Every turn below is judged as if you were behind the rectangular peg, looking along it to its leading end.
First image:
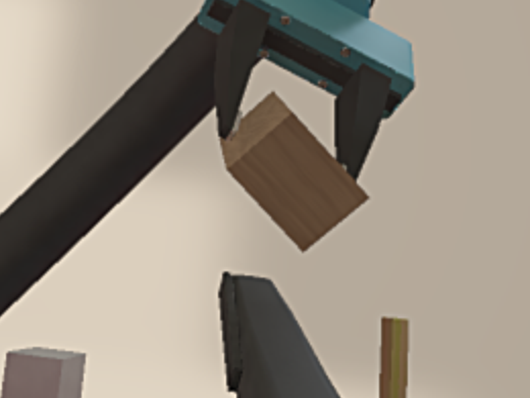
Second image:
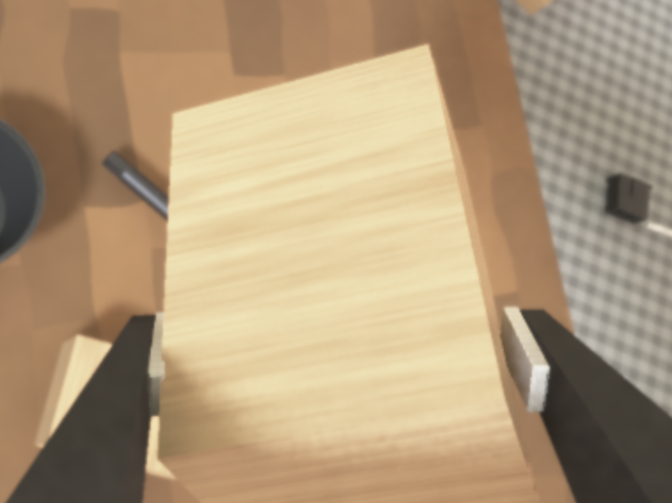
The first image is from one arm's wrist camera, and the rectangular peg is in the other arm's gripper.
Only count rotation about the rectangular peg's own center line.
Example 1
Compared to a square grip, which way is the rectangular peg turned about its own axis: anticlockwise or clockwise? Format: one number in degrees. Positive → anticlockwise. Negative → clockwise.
+20
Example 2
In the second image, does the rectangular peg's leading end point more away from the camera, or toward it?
away
